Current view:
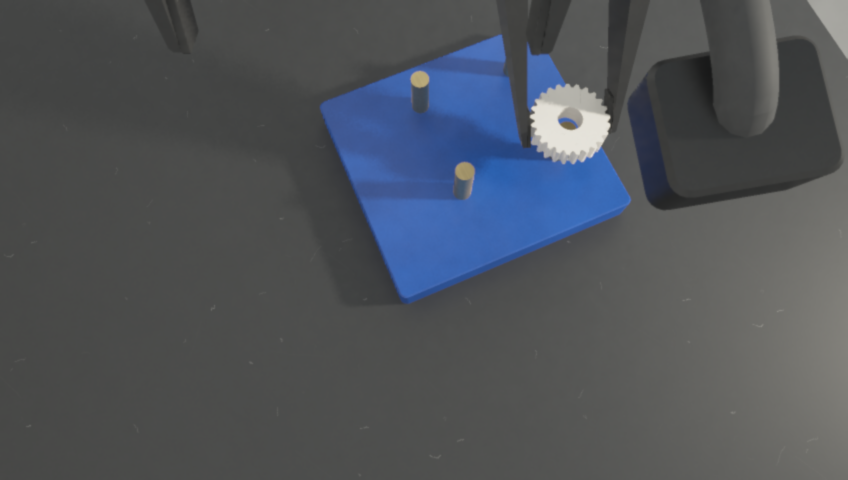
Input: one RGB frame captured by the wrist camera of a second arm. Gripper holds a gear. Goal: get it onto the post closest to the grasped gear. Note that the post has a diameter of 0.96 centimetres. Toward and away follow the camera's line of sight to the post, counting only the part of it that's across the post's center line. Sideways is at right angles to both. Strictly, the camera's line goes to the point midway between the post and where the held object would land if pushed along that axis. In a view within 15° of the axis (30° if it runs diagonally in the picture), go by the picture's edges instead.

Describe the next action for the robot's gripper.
It's lined up and straight, so push it straight on.
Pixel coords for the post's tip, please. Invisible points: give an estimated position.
(567, 129)
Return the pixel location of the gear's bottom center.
(565, 128)
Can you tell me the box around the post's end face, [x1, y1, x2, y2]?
[557, 121, 576, 138]
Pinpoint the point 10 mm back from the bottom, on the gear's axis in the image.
(570, 119)
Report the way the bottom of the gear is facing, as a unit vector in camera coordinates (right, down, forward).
[0.01, 0.30, 0.95]
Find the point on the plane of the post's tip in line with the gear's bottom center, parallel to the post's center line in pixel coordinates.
(565, 130)
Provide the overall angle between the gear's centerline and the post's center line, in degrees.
0°
